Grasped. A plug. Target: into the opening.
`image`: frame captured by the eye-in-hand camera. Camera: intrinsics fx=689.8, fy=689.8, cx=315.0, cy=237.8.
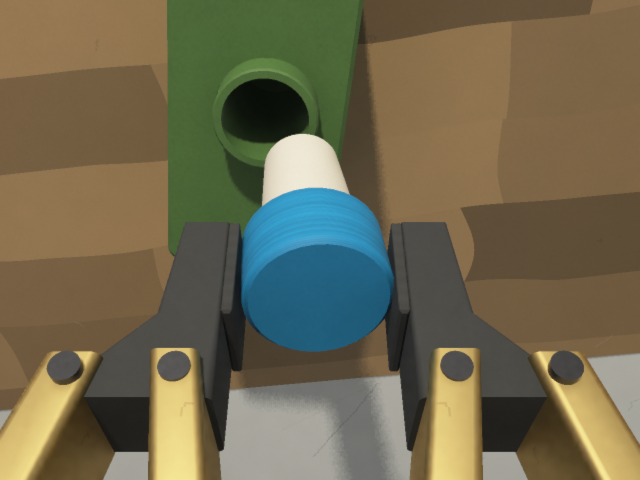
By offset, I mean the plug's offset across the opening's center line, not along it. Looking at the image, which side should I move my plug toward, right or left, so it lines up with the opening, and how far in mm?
Left, 8.4 mm

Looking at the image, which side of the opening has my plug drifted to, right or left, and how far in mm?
Right, 8.4 mm

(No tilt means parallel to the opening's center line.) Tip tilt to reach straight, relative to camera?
4° away from the camera.

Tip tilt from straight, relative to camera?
4° toward the camera.

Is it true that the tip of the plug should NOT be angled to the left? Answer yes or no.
yes

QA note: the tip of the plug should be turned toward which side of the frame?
Right

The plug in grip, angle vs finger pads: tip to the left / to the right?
Left

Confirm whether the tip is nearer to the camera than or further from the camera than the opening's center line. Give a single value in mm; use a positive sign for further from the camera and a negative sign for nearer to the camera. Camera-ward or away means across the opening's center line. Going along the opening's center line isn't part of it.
7.8

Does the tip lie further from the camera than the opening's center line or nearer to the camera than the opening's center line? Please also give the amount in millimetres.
Further, 7.8 mm
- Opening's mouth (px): (265, 120)
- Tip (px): (301, 166)
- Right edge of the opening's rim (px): (308, 125)
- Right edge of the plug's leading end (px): (337, 168)
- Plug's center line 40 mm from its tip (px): (318, 292)
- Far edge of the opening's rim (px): (262, 160)
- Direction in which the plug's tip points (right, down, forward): [-0.09, -0.60, 0.80]
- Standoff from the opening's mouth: 3.9 mm
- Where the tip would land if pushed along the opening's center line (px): (301, 158)
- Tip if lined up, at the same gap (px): (264, 128)
